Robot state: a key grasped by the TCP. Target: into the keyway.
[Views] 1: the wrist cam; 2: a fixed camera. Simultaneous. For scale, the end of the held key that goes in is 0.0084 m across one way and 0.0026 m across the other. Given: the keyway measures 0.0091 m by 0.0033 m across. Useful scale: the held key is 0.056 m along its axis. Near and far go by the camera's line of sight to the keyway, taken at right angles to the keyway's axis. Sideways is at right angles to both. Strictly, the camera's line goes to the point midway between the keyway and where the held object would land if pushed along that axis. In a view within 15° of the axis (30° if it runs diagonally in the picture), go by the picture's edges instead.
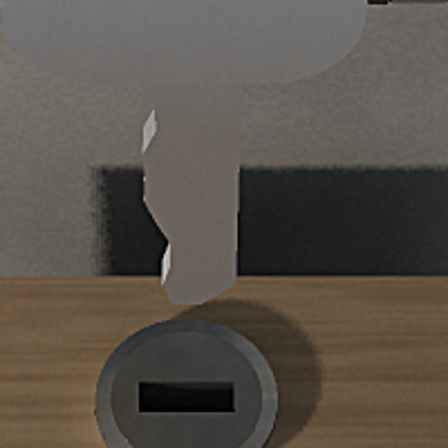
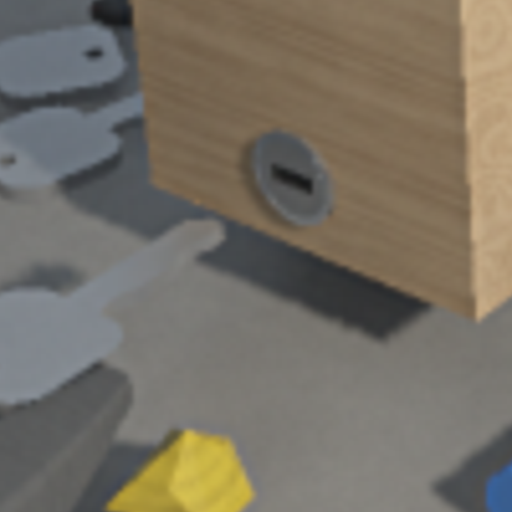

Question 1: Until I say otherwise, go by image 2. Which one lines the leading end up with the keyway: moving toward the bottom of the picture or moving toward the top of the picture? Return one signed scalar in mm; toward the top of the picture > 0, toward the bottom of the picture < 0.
0

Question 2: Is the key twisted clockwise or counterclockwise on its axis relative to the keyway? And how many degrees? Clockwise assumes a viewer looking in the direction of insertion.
0°
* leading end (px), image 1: (187, 291)
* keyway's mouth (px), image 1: (186, 397)
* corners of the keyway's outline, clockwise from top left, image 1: (139, 381), (234, 381), (234, 412), (138, 412)
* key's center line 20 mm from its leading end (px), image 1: (185, 150)
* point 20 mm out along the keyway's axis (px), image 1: (186, 279)
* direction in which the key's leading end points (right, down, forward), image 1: [0.01, 0.67, 0.74]
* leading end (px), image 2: (217, 227)
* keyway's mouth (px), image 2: (292, 179)
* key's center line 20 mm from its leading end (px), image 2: (130, 284)
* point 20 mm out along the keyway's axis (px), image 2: (208, 232)
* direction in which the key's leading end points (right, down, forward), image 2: [0.62, -0.42, 0.66]
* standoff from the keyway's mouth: 18 mm
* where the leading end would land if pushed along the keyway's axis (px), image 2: (292, 180)
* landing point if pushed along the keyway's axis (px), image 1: (186, 395)
